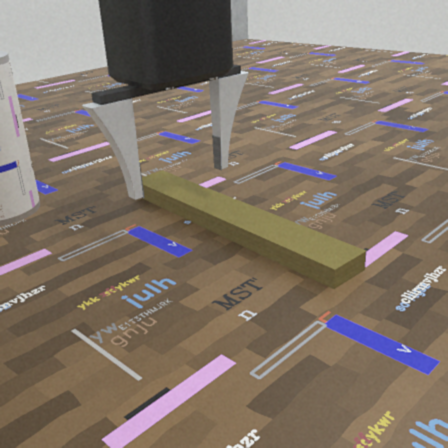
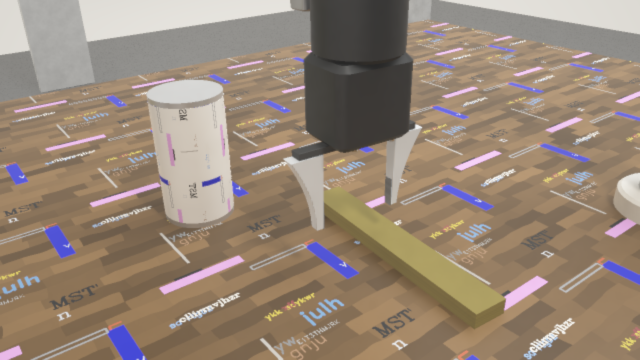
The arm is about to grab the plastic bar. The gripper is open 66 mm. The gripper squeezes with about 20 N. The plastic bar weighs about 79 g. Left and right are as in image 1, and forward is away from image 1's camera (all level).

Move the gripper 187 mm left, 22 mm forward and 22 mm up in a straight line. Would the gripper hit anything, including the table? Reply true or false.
true
